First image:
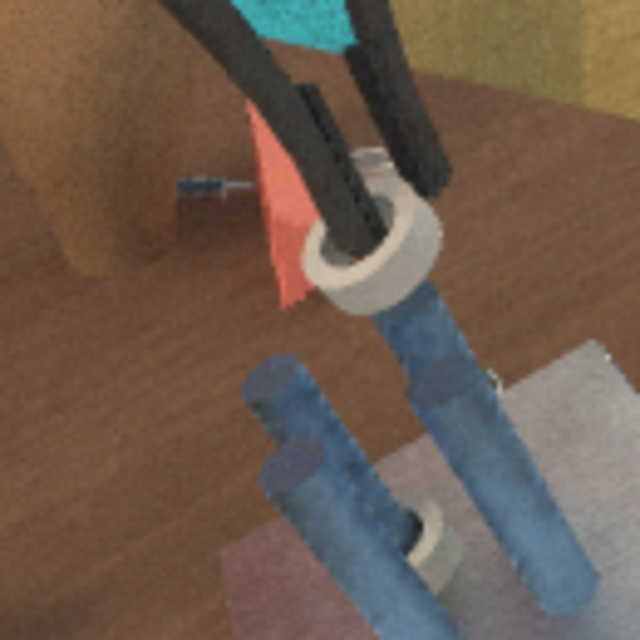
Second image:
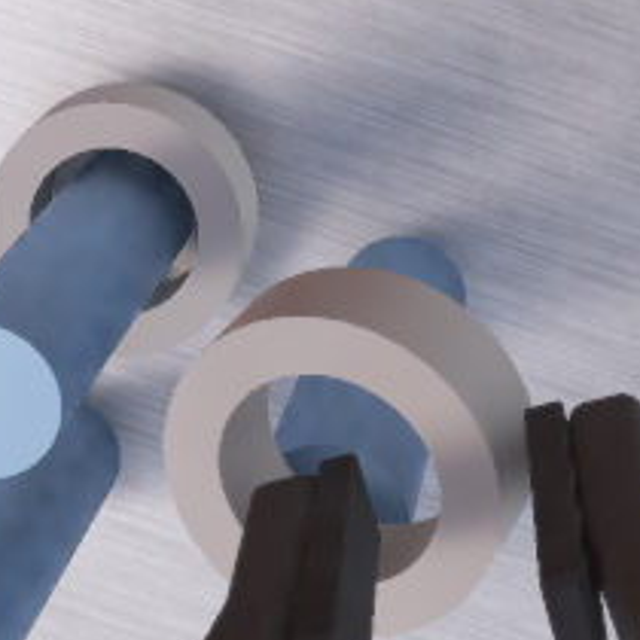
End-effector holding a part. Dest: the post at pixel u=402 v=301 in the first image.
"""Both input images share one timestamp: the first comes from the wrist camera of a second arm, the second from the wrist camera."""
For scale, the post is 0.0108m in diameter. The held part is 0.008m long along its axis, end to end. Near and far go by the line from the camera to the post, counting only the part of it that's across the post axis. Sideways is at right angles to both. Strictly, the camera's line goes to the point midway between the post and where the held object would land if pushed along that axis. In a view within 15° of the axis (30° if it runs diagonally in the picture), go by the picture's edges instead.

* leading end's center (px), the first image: [385, 259]
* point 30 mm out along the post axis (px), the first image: [310, 144]
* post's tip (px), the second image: [326, 521]
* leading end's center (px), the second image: [373, 424]
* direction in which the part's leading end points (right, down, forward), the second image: [0.39, -0.44, 0.81]
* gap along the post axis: 3.2 mm
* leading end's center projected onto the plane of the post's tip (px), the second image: [379, 406]
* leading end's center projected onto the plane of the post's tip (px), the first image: [394, 274]

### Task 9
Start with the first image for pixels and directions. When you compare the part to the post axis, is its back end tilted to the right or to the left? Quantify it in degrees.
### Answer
11.4 deg left

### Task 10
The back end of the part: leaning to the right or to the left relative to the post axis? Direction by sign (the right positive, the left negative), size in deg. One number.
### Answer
-11.4

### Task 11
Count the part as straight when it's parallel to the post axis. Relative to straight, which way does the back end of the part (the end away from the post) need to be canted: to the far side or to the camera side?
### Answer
Far side

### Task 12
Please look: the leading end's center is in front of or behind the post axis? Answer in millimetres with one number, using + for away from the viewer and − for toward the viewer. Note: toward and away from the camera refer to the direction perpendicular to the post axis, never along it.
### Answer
8.7

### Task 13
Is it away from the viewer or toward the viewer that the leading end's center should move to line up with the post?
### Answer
toward

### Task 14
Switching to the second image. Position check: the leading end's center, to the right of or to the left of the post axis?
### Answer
right

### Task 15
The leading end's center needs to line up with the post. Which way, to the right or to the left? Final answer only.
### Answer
left

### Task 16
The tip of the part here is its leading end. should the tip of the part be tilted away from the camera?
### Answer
yes
